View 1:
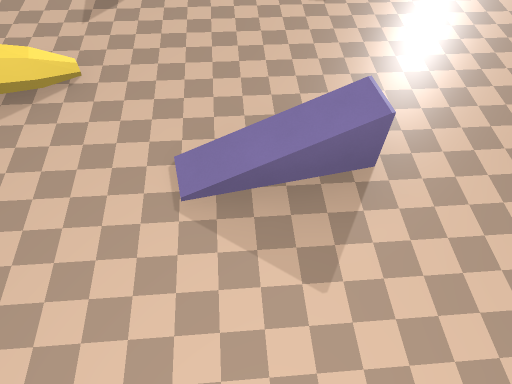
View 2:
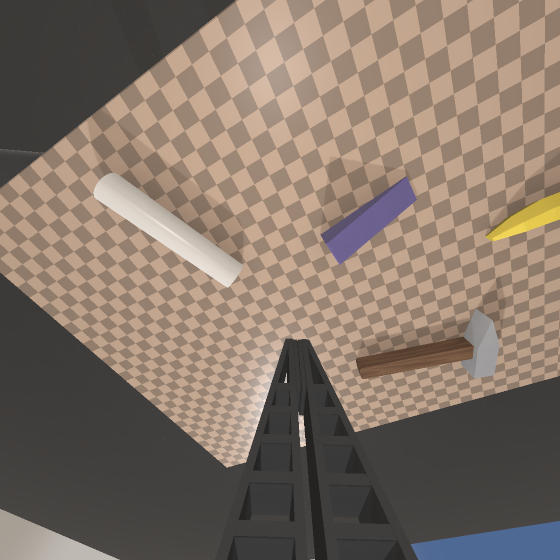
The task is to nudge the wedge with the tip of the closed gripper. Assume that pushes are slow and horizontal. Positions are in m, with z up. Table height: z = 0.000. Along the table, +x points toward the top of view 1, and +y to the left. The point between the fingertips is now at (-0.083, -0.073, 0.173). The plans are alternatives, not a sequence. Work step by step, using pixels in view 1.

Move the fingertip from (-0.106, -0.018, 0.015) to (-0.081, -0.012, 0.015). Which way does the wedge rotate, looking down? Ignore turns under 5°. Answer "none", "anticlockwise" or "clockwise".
Center of mass: (304, 142)
Path: (364, 177) to (344, 140)
Looking along the push, its line passes 0.021 m right of the center of mass.
Pushing on the right turns it counterclockwise.
Answer: anticlockwise

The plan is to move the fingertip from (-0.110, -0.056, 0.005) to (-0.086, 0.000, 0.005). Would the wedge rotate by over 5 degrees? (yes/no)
Center of mass: (304, 142)
Path: (435, 197) to (321, 160)
Looking along the push, its line passes 0.001 m left of the center of mass.
The fingertip meets that side 53° from head-on, so it slides along it, and the force ends up right of the center of mass.
That turns it counterclockwise.
Answer: yes

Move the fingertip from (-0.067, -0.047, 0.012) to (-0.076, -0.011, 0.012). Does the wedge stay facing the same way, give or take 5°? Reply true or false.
Center of mass: (304, 142)
Path: (403, 126) to (340, 137)
The line of the push goes through the center of mass.
That leaves almost no lever to turn it.
Answer: true
